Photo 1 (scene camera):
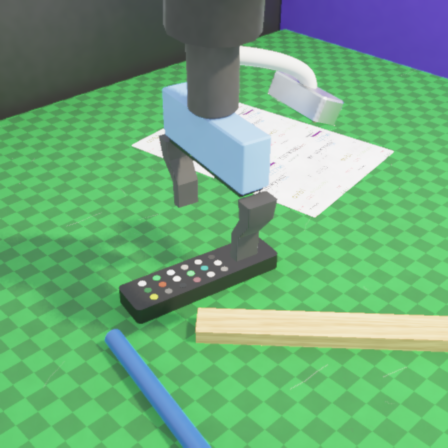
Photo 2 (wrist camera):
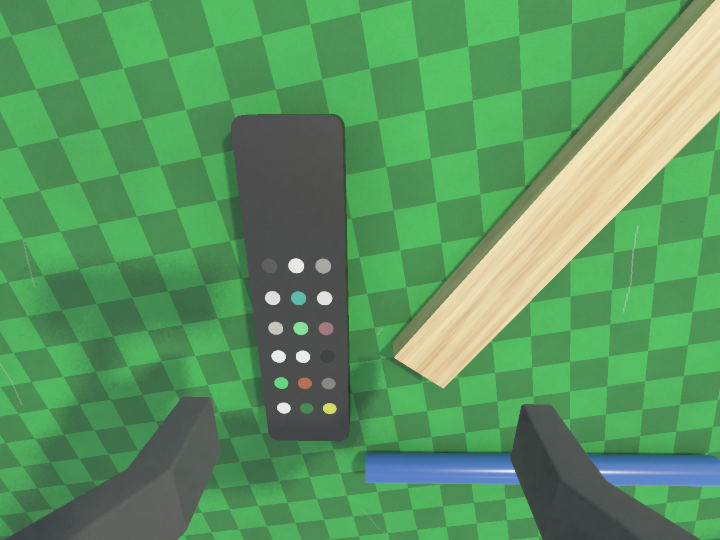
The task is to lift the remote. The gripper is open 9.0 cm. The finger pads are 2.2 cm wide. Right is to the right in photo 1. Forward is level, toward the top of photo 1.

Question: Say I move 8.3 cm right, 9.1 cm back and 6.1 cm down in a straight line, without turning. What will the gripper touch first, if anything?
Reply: Nothing
